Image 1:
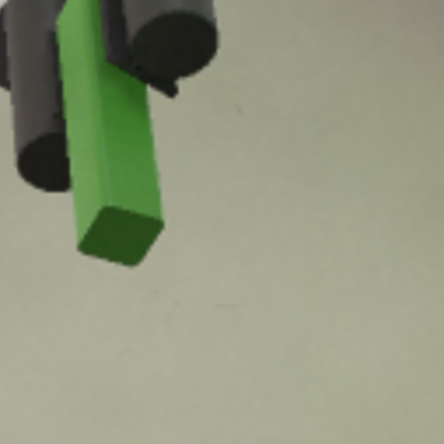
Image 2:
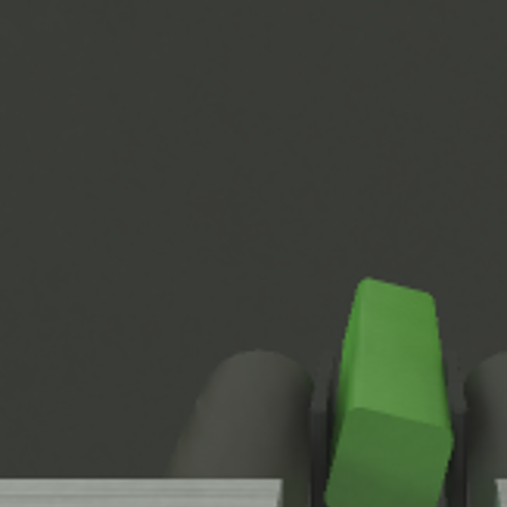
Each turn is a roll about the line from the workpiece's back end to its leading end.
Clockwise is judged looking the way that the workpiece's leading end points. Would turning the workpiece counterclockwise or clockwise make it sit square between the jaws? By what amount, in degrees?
counterclockwise, 14°
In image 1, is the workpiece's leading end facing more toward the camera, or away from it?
toward
